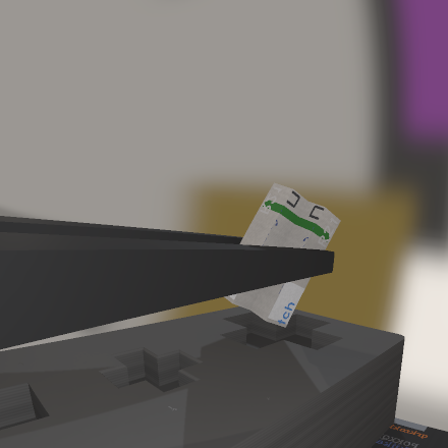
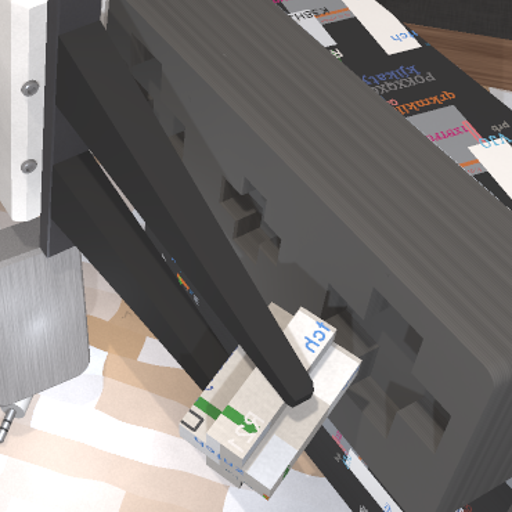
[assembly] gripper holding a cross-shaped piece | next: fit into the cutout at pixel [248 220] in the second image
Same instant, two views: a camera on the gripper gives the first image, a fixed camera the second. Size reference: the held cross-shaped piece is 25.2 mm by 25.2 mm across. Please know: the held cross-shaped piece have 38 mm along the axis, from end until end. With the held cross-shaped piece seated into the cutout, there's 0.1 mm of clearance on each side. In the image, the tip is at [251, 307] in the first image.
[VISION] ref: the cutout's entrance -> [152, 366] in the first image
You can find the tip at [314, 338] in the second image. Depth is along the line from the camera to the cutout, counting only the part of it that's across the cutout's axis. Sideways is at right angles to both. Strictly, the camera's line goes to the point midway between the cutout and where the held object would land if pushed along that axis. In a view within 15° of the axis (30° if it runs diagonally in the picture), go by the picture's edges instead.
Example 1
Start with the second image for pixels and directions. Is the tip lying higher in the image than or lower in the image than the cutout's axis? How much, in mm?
lower, 33.9 mm
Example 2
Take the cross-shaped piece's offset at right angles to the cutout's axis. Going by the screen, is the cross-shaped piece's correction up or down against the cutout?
The correction is up on the screen.
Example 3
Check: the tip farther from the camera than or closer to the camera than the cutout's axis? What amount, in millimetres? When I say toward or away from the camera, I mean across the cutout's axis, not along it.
closer, 21.8 mm
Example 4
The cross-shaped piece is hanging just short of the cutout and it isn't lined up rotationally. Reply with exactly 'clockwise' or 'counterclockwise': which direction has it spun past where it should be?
clockwise
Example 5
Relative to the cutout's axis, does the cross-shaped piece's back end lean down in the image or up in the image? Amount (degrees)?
down, 24°
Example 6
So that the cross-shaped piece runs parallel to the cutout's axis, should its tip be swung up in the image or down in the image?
down
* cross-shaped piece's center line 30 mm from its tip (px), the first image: [294, 225]
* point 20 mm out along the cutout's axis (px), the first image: [148, 288]
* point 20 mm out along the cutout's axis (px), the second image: [186, 248]
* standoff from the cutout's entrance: 9.5 mm
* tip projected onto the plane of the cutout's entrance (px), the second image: [345, 322]
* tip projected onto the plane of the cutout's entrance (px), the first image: [250, 335]
